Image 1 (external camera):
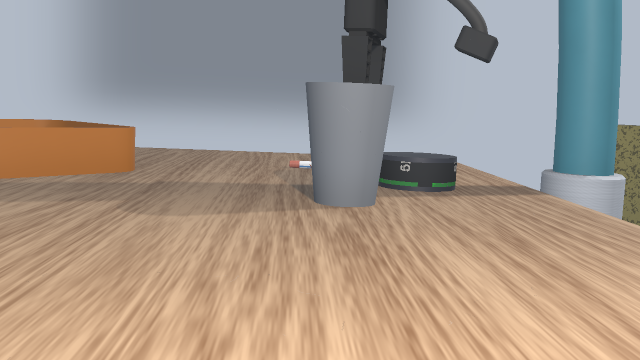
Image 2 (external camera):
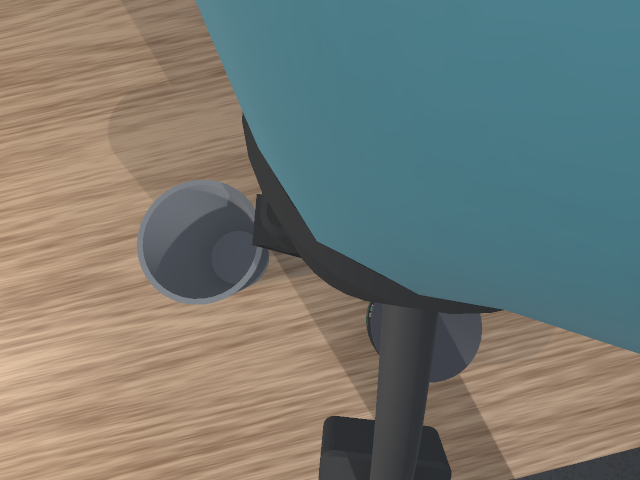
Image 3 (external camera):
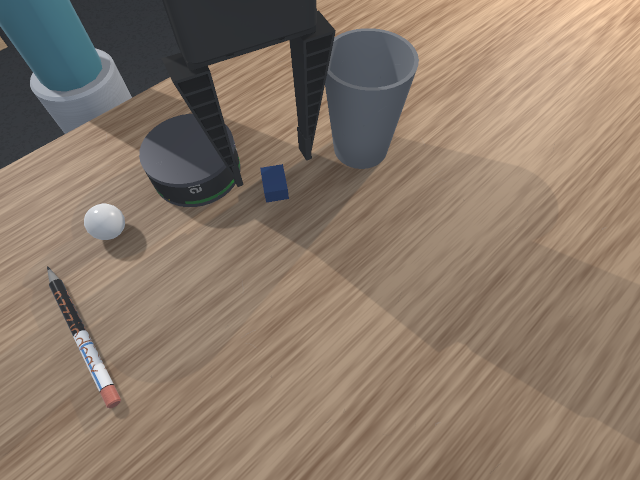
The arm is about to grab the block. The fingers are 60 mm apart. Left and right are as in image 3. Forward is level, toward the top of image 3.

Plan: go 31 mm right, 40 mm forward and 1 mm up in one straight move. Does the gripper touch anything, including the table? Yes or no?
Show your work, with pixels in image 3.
Path of the gripper's tip: (271, 166) to (307, 132)
Height above the table: 30 mm to 31 mm
After 13 mm, a finger hits the cup at (331, 76).
Answer: Yes
